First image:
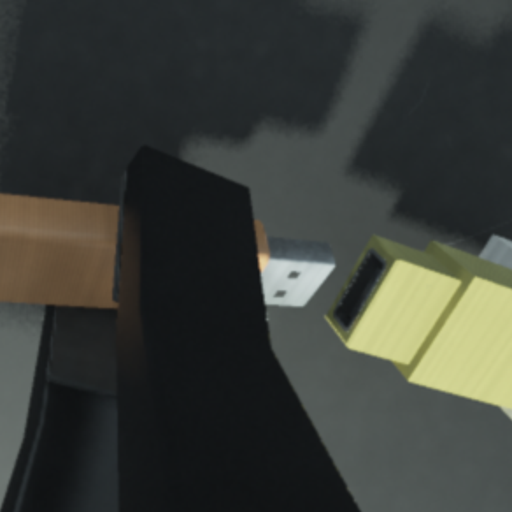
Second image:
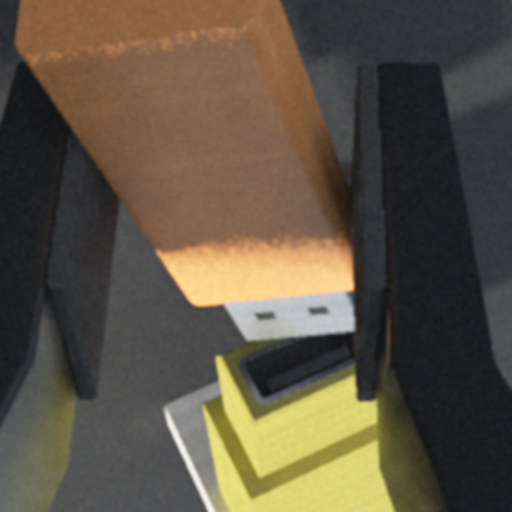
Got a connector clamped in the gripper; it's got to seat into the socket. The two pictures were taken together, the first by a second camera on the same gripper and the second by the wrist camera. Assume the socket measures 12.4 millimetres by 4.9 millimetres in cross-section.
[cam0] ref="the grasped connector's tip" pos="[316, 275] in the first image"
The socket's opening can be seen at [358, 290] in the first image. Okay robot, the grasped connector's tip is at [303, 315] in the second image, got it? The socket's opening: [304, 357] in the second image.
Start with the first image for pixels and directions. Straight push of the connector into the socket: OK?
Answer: No. Swing the connector's rear end 12° toward the top of the picture and 4° to the near side, pivoting on its tip. Twist it 27° counterclockwise, as seen from its rear end. Then push it straight in.
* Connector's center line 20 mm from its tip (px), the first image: [198, 265]
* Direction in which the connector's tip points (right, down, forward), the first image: [0.96, 0.08, 0.28]
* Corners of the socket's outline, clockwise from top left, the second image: [242, 363], [345, 316], [366, 352], [262, 400]
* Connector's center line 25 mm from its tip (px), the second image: [242, 197]
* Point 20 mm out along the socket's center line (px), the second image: [298, 255]
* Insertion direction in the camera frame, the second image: [0.05, 0.61, 0.79]
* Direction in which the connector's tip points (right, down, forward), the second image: [0.23, 0.51, 0.83]
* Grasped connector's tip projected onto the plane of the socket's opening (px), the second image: [306, 356]
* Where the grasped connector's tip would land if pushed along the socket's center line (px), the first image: [359, 288]
